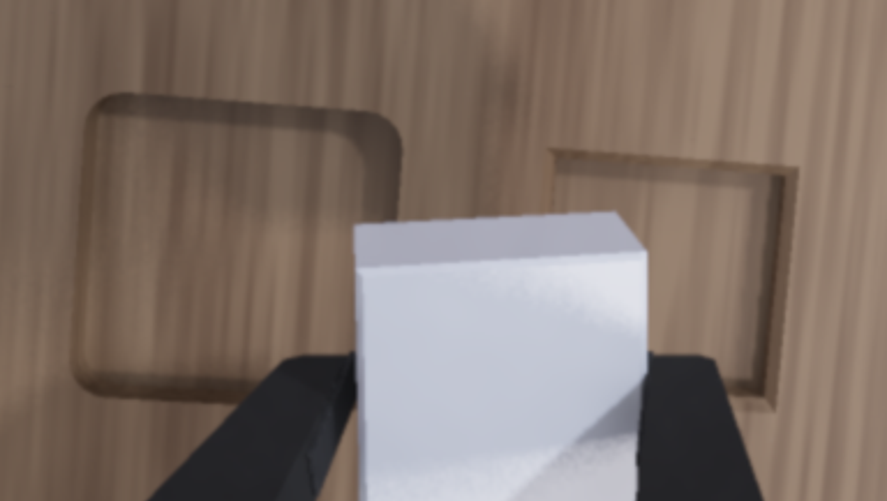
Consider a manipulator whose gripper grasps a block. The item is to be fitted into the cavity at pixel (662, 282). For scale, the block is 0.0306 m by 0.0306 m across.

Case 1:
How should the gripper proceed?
Tilt the block's rear end 9° left, pivoting on its leading end. Roll it 5° clockwise, as seen from its rear end. Move the block 22.8 mm right and 4.4 mm toward the bottom of the picture. Then push it straight in.
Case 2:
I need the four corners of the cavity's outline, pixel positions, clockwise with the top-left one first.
[555, 159], [787, 177], [765, 402], [536, 388]
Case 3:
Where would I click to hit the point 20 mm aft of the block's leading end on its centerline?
[505, 397]
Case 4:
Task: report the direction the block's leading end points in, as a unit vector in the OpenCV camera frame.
[-0.26, -0.10, 0.96]
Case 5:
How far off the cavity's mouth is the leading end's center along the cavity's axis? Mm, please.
Hard to tell when looking along the axis: probably 30 to 54 mm. A side view would settle it.
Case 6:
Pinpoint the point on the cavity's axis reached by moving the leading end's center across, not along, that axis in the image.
[678, 371]
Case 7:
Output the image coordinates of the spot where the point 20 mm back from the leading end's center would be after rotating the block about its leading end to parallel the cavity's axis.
[474, 394]
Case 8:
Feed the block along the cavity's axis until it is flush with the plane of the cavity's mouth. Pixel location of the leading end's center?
[510, 257]
